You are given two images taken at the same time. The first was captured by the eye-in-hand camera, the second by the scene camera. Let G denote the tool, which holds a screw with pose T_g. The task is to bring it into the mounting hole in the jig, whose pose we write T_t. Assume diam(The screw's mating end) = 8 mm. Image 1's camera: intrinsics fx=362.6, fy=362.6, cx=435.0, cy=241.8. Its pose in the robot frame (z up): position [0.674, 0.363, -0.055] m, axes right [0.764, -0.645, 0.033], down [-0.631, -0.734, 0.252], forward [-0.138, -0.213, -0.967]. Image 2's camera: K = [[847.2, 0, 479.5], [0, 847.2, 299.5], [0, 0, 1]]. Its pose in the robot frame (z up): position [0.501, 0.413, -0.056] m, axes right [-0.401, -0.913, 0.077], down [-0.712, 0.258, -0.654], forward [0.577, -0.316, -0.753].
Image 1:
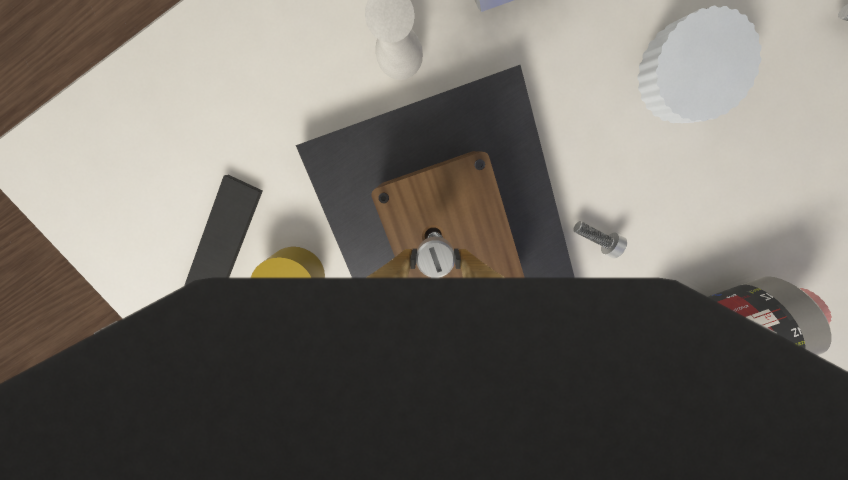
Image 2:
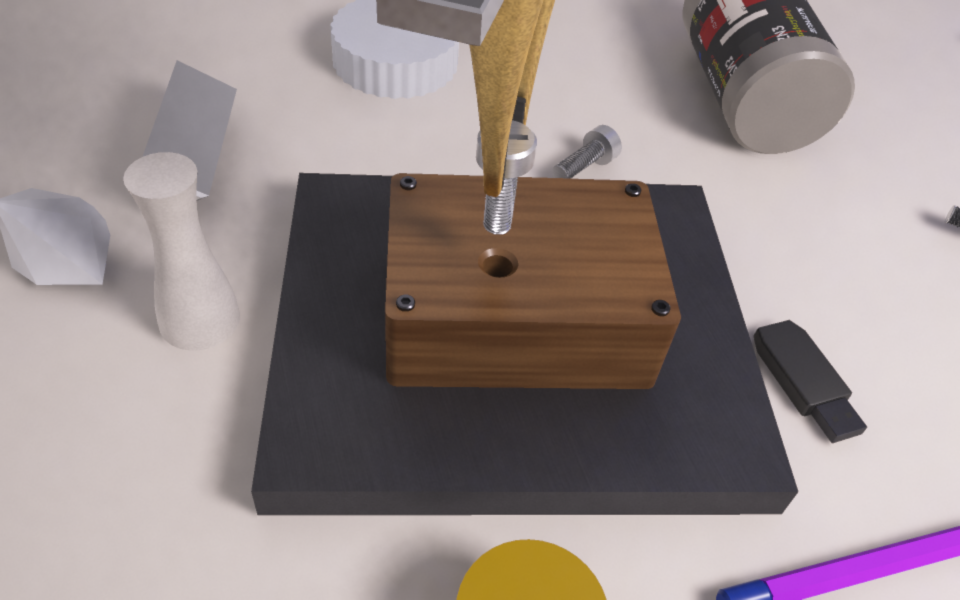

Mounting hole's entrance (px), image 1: (433, 236)
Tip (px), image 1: (435, 239)
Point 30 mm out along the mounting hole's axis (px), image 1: (435, 253)
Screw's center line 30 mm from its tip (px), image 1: (435, 258)
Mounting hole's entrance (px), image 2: (498, 262)
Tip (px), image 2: (497, 225)
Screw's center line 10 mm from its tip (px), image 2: (500, 199)
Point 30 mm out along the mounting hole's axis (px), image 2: (508, 185)
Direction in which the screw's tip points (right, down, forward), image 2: [-0.07, 0.63, 0.77]
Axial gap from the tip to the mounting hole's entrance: 14 mm
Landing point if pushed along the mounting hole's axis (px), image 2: (492, 260)
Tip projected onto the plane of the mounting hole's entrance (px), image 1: (434, 233)
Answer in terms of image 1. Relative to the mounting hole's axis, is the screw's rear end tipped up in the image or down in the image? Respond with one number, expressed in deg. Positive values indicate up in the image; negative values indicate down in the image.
0
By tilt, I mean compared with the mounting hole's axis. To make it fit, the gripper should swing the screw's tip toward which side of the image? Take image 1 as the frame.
Left
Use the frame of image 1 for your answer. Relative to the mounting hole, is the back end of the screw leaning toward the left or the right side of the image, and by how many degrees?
Toward the left side, 2 degrees
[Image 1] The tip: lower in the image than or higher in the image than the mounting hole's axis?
Higher
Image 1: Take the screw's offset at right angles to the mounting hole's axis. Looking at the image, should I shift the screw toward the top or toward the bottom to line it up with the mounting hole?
Shift it toward the bottom of the image.
